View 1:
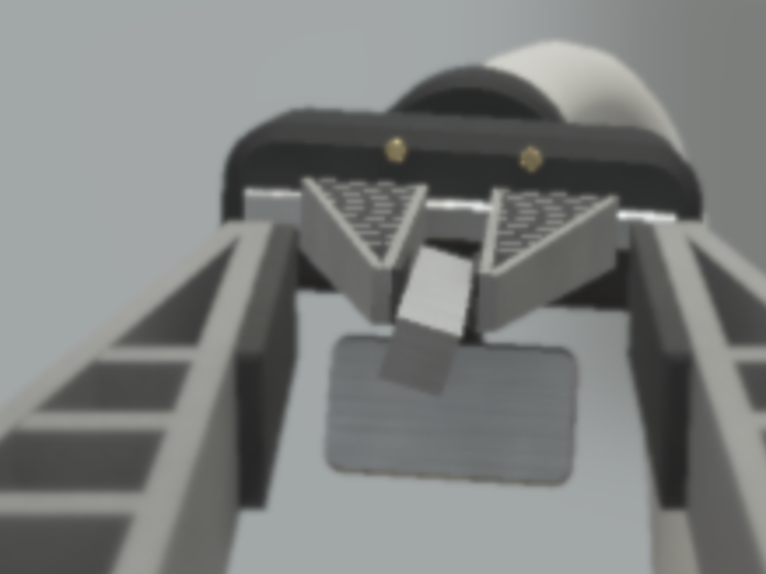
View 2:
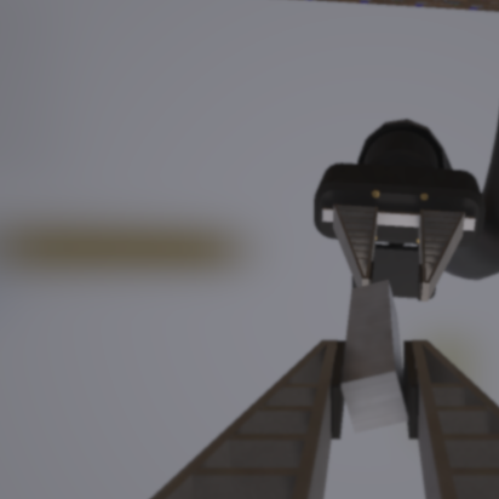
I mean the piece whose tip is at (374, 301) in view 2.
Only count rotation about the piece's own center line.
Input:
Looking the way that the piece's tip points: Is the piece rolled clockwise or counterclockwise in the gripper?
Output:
counterclockwise

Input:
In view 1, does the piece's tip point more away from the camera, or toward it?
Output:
toward

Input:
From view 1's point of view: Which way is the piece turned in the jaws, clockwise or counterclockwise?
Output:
clockwise

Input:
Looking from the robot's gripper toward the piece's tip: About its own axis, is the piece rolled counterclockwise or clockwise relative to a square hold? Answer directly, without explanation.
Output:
counterclockwise
